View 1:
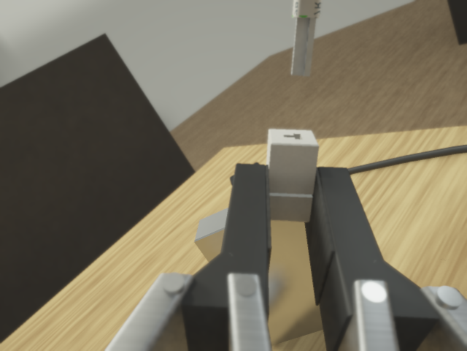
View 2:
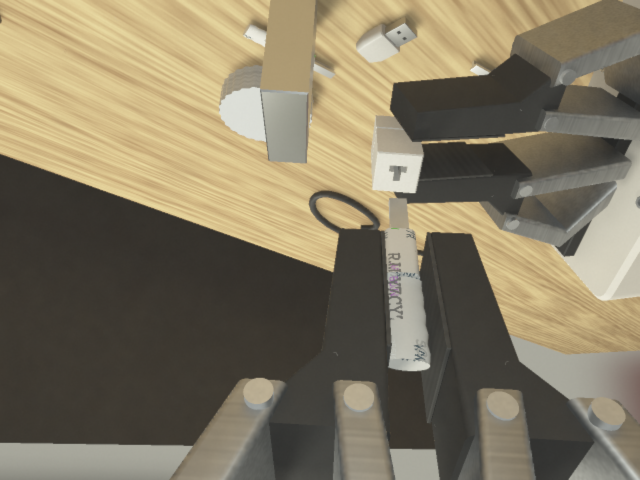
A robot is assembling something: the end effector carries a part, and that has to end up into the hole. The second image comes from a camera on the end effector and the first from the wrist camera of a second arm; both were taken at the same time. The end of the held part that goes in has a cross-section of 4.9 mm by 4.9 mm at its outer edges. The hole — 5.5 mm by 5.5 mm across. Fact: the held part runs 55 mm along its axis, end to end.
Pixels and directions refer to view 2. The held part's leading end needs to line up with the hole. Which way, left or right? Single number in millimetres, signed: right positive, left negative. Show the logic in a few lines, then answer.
Leading end at (396, 204), hole at (397, 173)
Gap along the axis ≈ 18.1 mm
Pushed straight in, it lands at (393, 171)
Its miss has a component of 3.6 px left
Scale that way ≈ 3.25 px/mm
Offset = 3.6 / 3.25 = 1.1 mm
=> 1.1

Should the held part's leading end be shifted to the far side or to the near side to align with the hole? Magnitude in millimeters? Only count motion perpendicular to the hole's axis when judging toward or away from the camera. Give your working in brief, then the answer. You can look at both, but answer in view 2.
View 2: leading end at (396, 204), hole at (397, 173)
View 1: leading end at (299, 75), hole at (292, 136)
Let g be the gap along the axis, d the offset away from view 2's camera, and s the offset to the right in view 2
s ≈ -1.1 mm
In view 2 it looks 8.8 mm out along the axis: 0.53 g + 0.85 d + 0.01 s = 8.8
In view 1 it looks 17.6 mm out along the axis: 0.95 g - 0.11 d - 0.29 s = 17.6
Solving: g = 18.1 mm, d = -0.9 mm
=> 0.9 mm to the far side

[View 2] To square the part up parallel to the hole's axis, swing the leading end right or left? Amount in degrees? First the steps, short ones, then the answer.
Leading end at (396, 204)
50 mm back along its center line: (405, 344)
If it were straight, that would be at (411, 345)
The difference has a component of 5.4 px left
At about 4.95 px/mm, that's 5.4 / 4.95 = 1.1 mm
Its rear end leans asin(1.1 / 50) = 1° that way, so its leading end points right
=> 1° left
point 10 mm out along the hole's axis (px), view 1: (295, 103)
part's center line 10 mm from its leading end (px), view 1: (303, 38)
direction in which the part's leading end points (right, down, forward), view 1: [-0.03, 0.92, 0.40]
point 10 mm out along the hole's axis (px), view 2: (399, 191)
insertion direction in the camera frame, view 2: [0.06, -0.63, 0.77]
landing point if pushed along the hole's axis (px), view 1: (293, 135)
